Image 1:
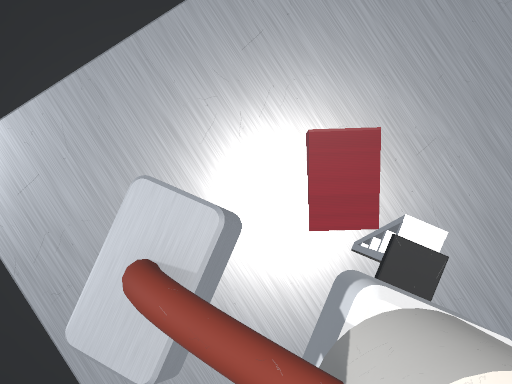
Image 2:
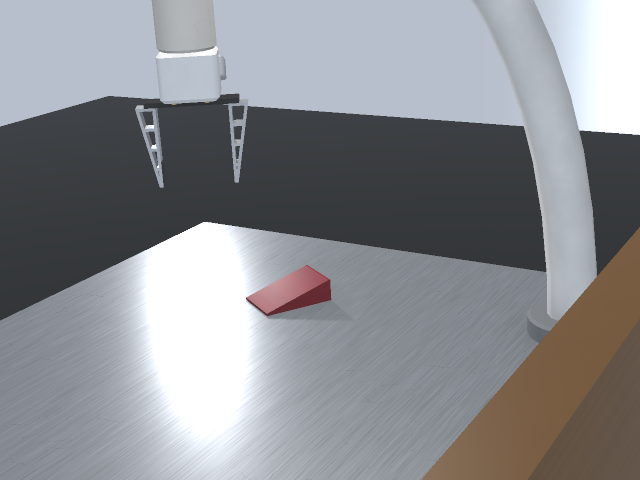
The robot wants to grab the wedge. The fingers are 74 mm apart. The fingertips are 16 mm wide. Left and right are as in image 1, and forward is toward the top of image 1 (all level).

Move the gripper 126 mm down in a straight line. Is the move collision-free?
Yes.
